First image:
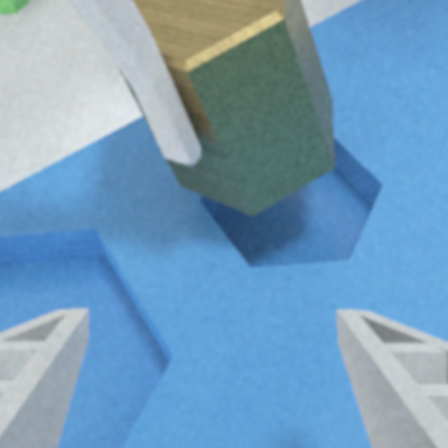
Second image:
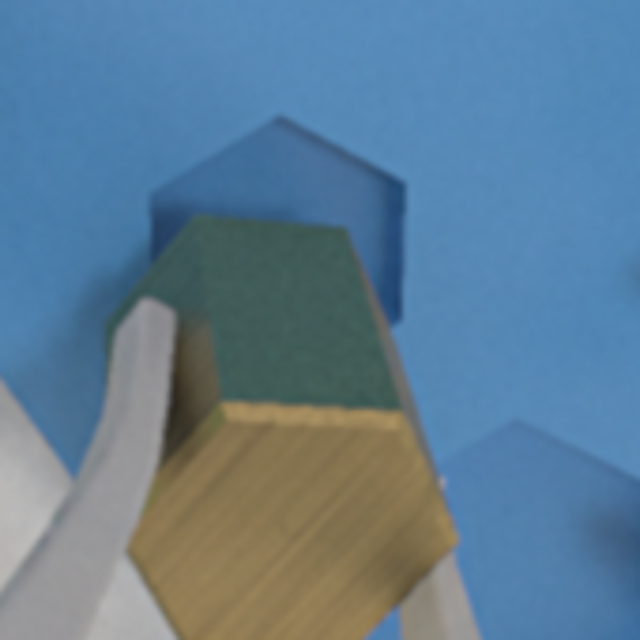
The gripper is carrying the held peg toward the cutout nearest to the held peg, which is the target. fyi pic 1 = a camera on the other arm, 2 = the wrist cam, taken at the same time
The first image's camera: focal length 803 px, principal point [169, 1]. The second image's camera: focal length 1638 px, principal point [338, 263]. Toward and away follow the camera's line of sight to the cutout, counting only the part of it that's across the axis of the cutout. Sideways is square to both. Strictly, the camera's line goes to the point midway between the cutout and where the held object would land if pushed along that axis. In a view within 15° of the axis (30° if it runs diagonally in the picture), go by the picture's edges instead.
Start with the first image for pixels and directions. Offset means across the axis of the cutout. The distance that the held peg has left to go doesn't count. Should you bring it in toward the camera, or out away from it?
In toward the camera
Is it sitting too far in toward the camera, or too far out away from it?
Too far out away from it
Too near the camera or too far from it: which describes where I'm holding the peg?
Too far from it.
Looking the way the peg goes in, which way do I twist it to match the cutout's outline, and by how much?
Clockwise, 23.2°
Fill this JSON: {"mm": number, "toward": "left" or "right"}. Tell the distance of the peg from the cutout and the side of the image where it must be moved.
{"mm": 5, "toward": "right"}
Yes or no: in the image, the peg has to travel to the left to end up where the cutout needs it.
No
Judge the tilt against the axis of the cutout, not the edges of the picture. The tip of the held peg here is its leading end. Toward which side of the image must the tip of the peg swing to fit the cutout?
Left
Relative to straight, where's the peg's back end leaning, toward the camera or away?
It's leaning away from the camera.
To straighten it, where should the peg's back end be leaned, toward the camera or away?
It should be leaned toward the camera.
